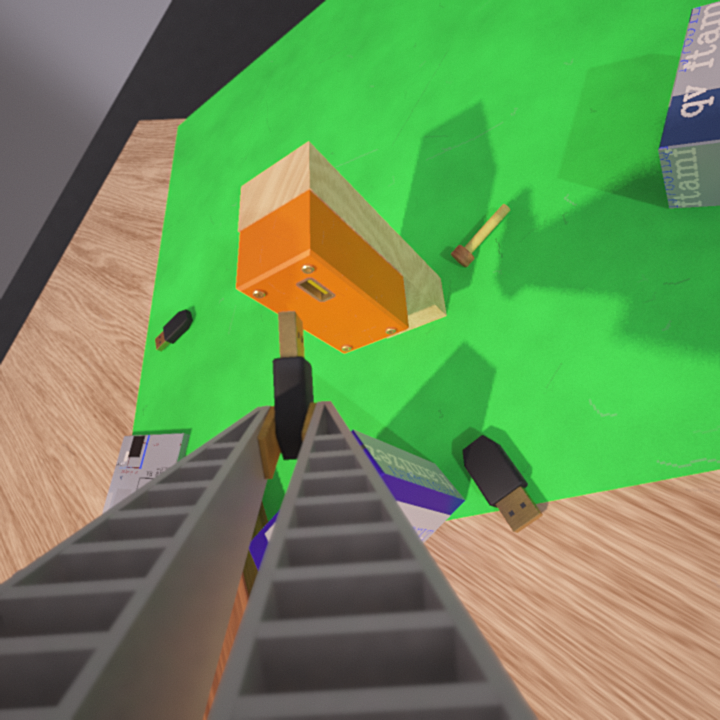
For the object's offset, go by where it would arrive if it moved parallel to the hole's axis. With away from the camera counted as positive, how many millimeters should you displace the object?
28.6 mm

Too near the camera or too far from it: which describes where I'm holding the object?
Too near the camera.

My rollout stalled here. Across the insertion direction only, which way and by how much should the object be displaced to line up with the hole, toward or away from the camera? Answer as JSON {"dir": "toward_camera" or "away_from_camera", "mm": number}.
{"dir": "away_from_camera", "mm": 28.6}

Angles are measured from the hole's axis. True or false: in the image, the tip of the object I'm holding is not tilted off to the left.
False

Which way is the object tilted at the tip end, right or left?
Left

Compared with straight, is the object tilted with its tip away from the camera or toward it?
It's tilted with its tip toward the camera.

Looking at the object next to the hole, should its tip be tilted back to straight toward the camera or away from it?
Its tip should be tilted back away from the camera.

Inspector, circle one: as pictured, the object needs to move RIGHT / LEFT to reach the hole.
Right

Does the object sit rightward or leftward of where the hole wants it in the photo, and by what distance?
Leftward, 7.6 mm

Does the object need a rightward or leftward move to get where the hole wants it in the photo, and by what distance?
Rightward, 7.6 mm
